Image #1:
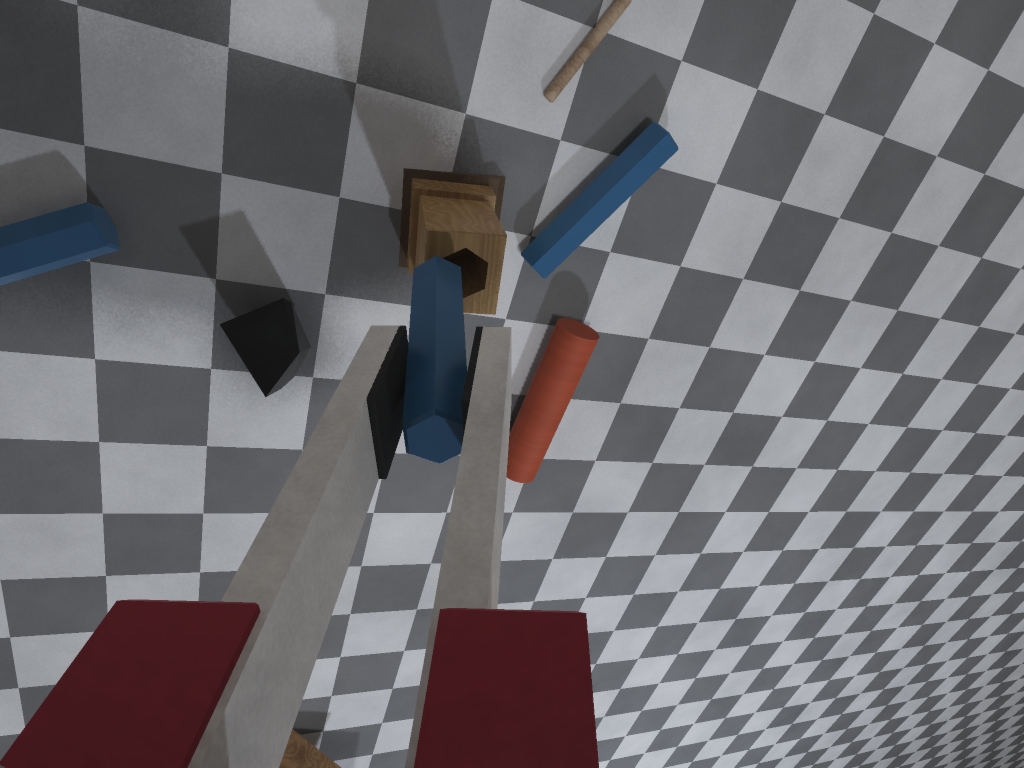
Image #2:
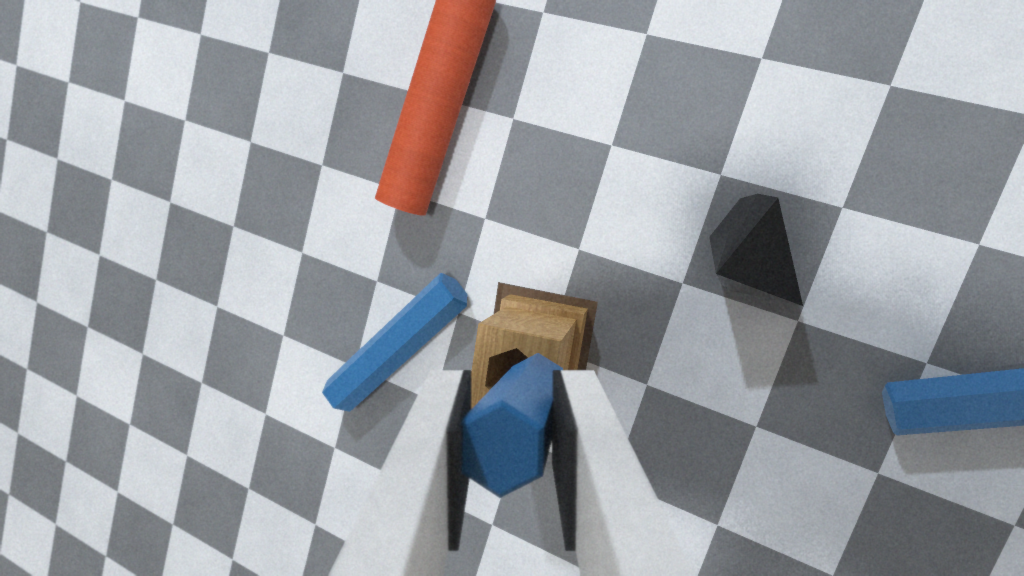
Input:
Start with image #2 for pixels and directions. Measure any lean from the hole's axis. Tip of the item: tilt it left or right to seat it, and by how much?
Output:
Right by 5°
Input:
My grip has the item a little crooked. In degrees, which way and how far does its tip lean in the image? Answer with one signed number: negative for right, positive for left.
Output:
5°
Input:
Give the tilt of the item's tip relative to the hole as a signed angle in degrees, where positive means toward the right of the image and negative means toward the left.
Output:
-5°
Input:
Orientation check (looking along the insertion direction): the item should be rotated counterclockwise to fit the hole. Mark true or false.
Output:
False
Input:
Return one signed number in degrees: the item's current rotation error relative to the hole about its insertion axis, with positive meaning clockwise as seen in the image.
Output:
-9
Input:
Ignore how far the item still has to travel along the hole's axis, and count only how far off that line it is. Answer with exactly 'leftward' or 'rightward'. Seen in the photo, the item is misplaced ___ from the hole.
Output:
rightward
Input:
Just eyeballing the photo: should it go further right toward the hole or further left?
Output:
It should go further left.
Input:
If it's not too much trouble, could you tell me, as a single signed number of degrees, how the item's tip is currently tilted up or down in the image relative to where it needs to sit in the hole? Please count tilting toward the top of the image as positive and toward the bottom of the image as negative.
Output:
-6°
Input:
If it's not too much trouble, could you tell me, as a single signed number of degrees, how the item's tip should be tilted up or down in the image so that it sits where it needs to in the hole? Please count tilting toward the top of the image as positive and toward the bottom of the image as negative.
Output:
+6°
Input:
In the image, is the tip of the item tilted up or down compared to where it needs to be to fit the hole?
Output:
down
